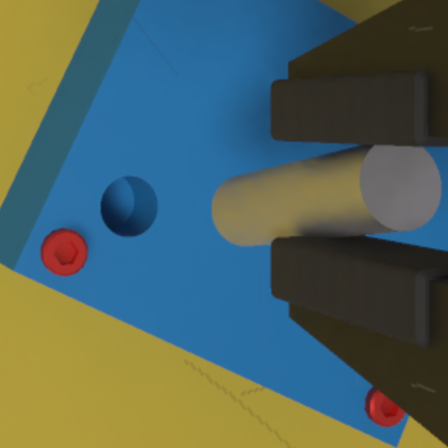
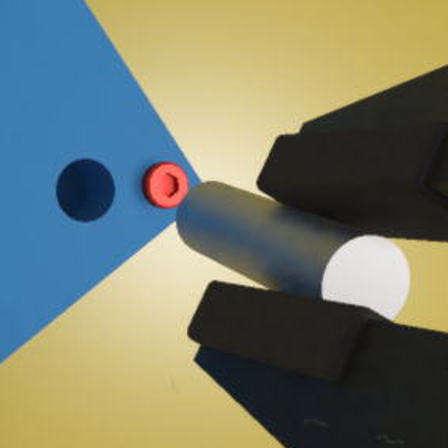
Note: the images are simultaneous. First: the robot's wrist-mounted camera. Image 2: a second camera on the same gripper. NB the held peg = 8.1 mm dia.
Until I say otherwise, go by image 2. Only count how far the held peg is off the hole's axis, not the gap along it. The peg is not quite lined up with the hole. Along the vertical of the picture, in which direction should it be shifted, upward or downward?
Upward
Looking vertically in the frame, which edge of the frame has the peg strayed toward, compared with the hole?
The bottom edge
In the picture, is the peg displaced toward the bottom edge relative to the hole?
Yes
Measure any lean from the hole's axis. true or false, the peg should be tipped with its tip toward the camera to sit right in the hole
true
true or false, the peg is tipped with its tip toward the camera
false
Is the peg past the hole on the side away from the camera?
No
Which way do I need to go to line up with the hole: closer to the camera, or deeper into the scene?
Deeper into the scene.
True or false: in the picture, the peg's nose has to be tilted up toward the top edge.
False
